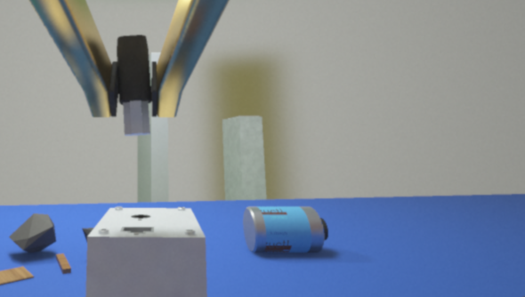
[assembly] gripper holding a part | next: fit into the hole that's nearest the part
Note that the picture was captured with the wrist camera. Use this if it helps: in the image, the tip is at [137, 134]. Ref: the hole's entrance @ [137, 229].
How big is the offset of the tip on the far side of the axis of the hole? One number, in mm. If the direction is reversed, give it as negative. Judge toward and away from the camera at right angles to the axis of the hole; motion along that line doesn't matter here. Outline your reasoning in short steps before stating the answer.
Tip at [137, 134], hole at [137, 229]
Gap along the axis ≈ 39.8 mm
Pushed straight in, it lands at [137, 226]
Its miss has a component of 2.6 px further from the camera
Scale that way ≈ 0.55 px/mm
Offset = 2.6 / 0.55 = 4.7 mm
=> 4.7
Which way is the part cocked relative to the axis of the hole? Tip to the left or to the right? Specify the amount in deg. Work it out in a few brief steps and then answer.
Tip at [137, 134]
30 mm back along its center line: [133, 71]
If it were straight, that would be at [138, 70]
The difference has a component of 4.1 px to the left
At about 2.11 px/mm, that's 4.1 / 2.11 = 1.9 mm
Its top leans asin(1.9 / 30) = 4° that way, so its tip points to the right
=> right, 4 deg
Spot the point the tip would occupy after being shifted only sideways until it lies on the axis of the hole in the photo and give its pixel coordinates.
[138, 134]
